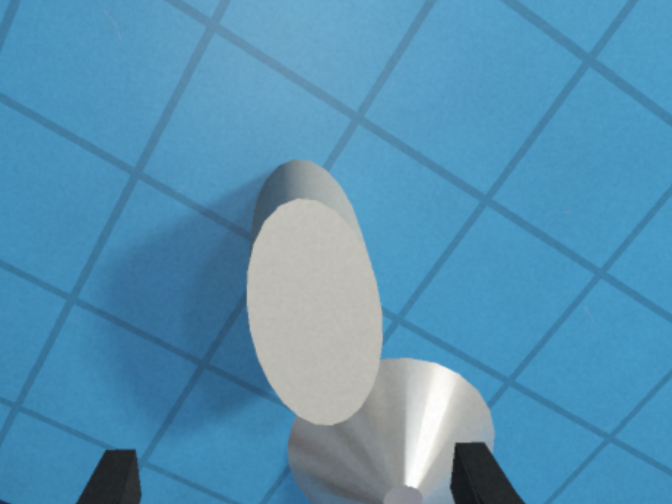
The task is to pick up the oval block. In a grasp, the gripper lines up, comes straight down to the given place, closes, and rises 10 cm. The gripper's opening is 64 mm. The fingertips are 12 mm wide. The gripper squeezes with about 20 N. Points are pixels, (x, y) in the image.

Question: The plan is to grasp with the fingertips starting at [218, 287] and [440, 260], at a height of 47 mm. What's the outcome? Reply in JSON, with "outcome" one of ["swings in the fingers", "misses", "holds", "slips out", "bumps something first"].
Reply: {"outcome": "misses"}
